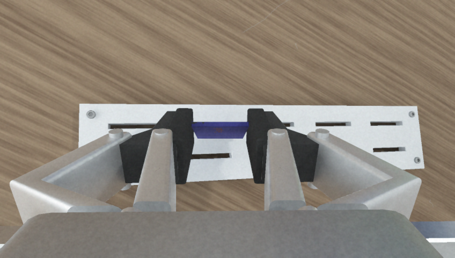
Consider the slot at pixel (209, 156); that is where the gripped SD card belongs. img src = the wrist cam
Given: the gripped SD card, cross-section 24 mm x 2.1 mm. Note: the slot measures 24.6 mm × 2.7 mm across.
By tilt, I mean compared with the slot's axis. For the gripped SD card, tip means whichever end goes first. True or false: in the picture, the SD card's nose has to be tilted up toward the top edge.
True
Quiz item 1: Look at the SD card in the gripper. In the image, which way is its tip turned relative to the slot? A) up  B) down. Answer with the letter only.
B
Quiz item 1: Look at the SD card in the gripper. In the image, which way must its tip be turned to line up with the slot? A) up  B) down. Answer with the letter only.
A
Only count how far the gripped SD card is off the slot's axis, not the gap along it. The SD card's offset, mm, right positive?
4.9 mm
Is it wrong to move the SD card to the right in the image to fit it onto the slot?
Yes
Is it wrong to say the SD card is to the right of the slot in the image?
No
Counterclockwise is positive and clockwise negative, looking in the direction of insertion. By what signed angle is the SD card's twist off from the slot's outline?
-3°
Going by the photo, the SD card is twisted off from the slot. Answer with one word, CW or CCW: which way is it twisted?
CW
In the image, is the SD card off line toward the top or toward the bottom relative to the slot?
Toward the top
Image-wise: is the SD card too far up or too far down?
Too far up
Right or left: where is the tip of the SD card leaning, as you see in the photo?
right
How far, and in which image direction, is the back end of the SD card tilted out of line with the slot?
11° to the left
